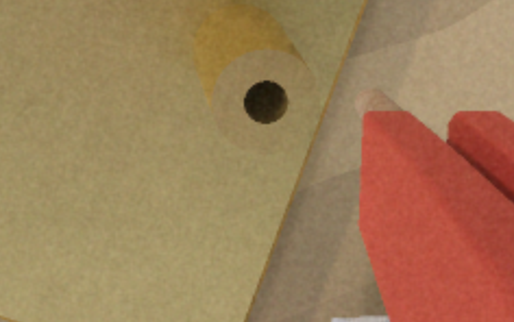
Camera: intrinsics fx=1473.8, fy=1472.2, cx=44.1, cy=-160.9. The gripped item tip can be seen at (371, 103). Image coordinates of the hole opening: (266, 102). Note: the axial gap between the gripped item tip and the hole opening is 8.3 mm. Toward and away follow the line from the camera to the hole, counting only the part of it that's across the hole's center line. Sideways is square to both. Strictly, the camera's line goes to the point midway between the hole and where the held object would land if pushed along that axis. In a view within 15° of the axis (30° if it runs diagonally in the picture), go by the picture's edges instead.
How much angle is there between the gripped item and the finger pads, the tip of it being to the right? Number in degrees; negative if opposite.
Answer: +0.6

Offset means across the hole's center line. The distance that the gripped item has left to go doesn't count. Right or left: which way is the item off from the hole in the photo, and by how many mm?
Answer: Right, 11.8 mm

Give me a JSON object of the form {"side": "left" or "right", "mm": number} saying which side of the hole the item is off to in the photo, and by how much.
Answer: {"side": "right", "mm": 11.8}

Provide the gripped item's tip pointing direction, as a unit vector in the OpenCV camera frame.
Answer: [0.01, -0.02, 1.00]

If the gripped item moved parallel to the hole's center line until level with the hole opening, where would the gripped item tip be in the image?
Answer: (357, 85)
